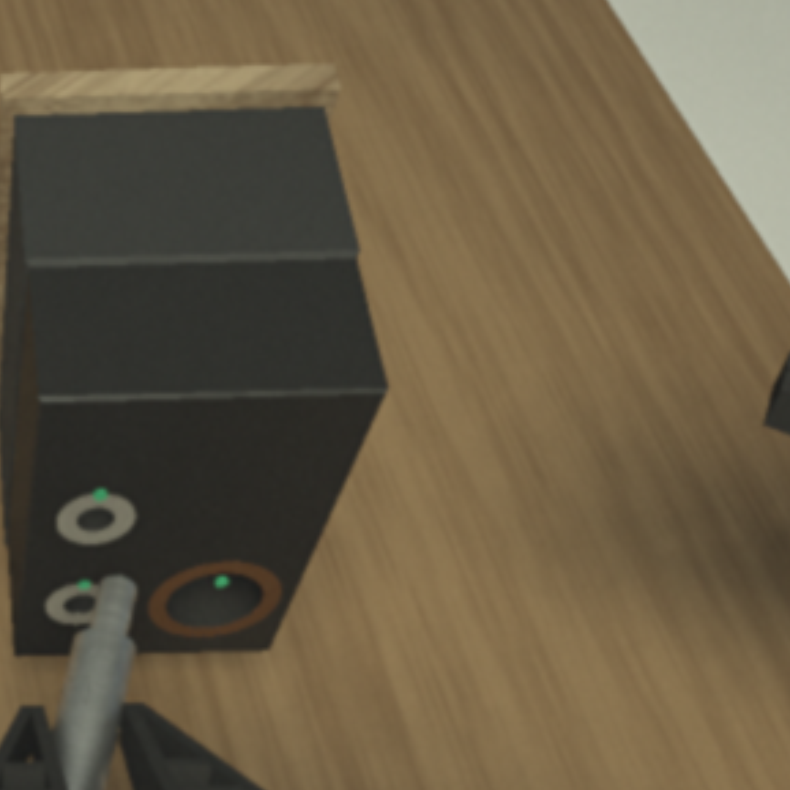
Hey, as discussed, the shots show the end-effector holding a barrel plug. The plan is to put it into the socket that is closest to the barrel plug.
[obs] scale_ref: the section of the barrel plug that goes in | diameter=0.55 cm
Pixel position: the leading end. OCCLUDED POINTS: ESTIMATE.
(119, 583)
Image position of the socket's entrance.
(95, 519)
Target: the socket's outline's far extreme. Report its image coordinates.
(97, 531)
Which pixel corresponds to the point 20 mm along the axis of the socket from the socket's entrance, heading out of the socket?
(106, 633)
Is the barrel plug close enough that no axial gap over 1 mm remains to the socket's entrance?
no
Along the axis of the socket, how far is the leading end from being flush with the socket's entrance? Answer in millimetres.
10.8 mm
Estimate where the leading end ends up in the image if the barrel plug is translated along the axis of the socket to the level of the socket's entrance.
(112, 523)
